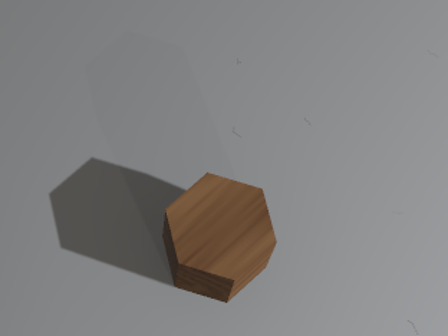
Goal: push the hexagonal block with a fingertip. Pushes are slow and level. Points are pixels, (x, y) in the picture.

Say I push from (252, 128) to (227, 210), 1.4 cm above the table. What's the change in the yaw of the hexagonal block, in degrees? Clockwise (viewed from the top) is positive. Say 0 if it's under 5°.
0
